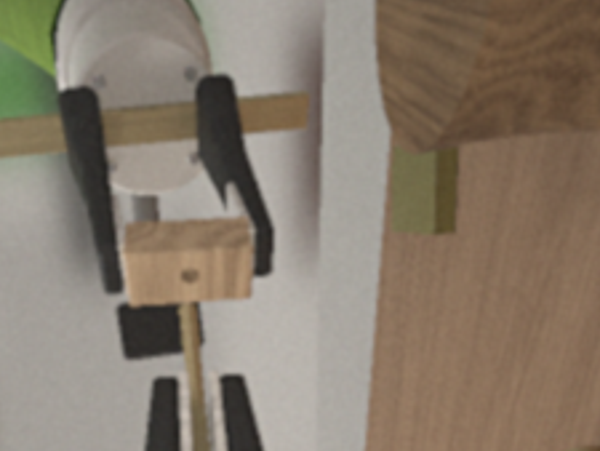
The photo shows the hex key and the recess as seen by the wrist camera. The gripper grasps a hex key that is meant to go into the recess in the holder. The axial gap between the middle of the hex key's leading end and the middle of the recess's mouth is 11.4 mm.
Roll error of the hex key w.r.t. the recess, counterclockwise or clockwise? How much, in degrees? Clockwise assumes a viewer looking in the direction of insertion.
Can't tell exactly from this view: probably between 11° clockwise and 30° counterclockwise. I'd look again from closer, or from another side.

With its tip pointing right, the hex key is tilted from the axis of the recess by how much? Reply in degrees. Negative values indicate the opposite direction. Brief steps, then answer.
Tip at (188, 307)
30 mm back along its center line: (198, 420)
If it were straight, that would be at (192, 394)
The difference has a component of 5.3 px right
At about 4.87 px/mm, that's 5.3 / 4.87 = 1.1 mm
Its rear end leans asin(1.1 / 30) = 2° that way, so its tip points left
Answer: -2

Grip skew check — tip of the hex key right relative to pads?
no

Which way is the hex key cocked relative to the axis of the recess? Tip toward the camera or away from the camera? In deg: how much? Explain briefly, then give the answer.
Tip at (188, 307)
30 mm back along its center line: (198, 420)
If it were straight, that would be at (192, 394)
The difference has a component of 30.3 px away from the camera
At about 3.5 px/mm, that's 30.3 / 3.5 = 8.7 mm
Its rear end leans asin(8.7 / 30) = 17° that way, so its tip points toward the camera
Answer: 17° toward

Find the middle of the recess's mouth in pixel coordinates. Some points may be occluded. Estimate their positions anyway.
(190, 275)

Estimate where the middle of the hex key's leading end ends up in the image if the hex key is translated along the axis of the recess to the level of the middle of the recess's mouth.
(186, 281)

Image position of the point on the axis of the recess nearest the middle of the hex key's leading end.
(191, 302)

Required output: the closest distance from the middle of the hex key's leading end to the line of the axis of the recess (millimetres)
1.7
